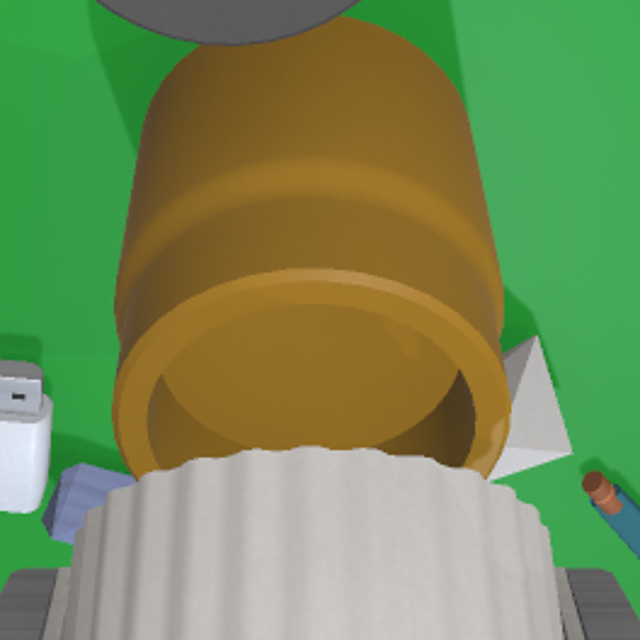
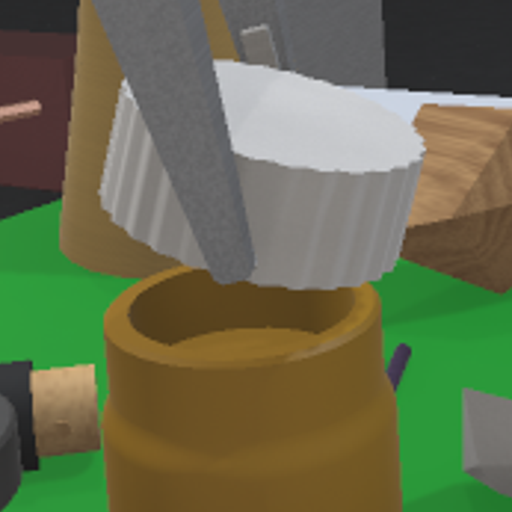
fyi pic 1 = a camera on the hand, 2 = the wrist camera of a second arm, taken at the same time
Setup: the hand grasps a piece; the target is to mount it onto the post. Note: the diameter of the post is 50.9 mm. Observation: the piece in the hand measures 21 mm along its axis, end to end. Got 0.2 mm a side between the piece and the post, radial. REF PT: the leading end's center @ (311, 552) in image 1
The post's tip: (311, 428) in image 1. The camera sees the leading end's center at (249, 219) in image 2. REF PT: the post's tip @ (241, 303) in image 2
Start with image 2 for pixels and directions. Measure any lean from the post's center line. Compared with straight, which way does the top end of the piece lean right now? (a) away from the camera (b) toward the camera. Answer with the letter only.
b
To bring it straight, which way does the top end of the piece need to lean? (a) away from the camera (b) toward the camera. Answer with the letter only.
a
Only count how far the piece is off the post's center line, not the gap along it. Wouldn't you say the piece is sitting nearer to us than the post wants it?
Yes
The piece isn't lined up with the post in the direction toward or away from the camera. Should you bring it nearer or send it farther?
Farther
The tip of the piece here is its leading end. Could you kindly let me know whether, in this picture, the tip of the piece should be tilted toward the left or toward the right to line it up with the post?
The tip should be tilted toward the right.
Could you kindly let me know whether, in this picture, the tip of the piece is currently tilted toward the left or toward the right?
The tip is tilted toward the left.
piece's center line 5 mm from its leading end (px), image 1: (312, 597)
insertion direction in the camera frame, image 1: [0.00, -0.49, 0.87]
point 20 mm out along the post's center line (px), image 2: (234, 199)
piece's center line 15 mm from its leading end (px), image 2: (267, 142)
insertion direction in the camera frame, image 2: [0.07, 0.98, 0.18]
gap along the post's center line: 16.2 mm
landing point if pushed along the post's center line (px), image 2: (255, 303)
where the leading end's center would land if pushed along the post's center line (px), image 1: (309, 443)
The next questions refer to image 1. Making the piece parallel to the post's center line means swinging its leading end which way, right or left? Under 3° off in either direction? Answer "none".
none
